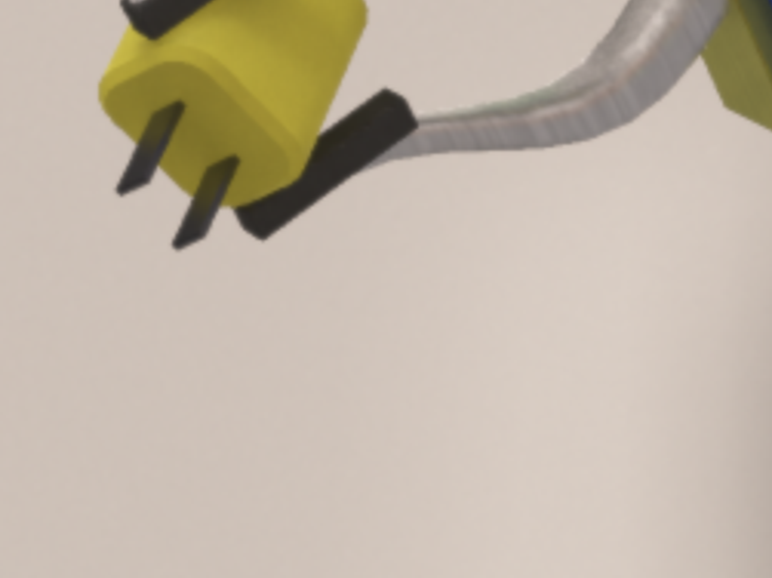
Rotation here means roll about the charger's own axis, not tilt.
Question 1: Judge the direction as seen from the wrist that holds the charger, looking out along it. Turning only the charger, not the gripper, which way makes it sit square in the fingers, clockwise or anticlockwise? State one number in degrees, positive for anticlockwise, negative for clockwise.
17

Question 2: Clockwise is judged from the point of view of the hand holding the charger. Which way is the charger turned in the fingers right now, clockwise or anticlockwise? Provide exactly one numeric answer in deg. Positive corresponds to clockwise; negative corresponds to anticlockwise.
17

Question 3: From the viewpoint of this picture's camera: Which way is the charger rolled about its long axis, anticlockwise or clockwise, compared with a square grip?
anticlockwise

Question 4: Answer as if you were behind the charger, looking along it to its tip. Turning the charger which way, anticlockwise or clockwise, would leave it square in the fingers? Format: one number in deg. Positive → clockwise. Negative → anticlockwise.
-17

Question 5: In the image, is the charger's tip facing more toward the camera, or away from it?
toward
